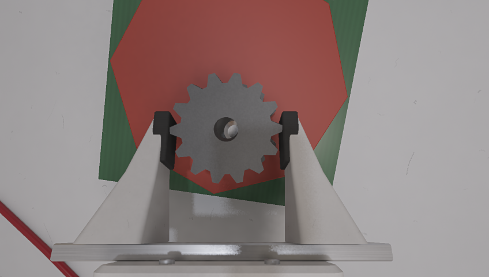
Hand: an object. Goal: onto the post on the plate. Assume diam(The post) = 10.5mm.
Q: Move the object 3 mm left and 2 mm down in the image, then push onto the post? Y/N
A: No. That move goes the wrong way. Move the object 3 mm right and 2 mm down in the image. Then guide it straight on.
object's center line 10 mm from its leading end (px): [226, 129]
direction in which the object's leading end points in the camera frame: [0.00, -0.13, 0.99]
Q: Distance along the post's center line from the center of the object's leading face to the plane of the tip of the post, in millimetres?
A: Unclear from nearly end-on: about 0 to 7 mm. A side view would help.
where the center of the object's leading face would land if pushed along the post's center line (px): [227, 126]
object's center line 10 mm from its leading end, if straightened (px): [226, 129]
